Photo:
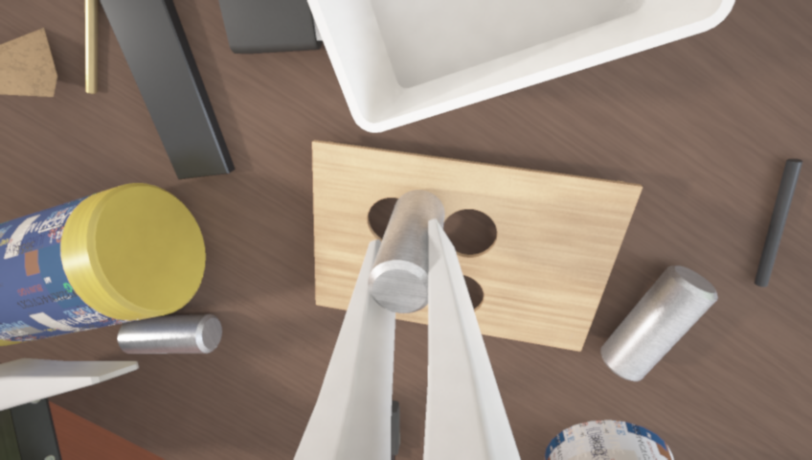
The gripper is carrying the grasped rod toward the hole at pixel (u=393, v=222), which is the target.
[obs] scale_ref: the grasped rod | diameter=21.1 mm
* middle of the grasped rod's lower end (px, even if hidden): (420, 210)
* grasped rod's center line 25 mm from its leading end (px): (412, 241)
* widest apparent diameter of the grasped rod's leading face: 40 px
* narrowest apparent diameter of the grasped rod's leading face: 35 px
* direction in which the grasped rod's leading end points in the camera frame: [0.14, -0.50, 0.86]
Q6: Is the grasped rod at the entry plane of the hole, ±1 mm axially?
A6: yes
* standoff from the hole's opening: 0.5 mm
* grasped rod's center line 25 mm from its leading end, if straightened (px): (410, 239)
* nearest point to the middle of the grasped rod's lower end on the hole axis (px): (393, 222)
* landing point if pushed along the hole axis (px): (420, 210)
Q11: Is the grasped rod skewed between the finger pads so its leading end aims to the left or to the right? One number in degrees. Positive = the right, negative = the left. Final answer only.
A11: 0
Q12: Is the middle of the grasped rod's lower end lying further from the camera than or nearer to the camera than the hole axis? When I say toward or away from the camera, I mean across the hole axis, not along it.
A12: nearer
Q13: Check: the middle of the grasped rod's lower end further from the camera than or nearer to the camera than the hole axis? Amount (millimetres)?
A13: 10.1 mm nearer
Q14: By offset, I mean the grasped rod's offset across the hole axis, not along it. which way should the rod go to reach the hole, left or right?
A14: left
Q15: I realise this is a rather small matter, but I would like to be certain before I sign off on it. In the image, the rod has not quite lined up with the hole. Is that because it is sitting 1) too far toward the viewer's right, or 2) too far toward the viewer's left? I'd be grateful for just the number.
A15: 1
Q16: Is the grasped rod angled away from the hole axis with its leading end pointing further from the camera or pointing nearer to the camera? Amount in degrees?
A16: 2° nearer
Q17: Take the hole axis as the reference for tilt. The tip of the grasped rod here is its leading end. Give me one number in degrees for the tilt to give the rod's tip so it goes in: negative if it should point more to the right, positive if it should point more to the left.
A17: -2°
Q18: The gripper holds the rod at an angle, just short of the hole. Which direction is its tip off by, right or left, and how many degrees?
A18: Left, 2 degrees
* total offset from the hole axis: 13.5 mm
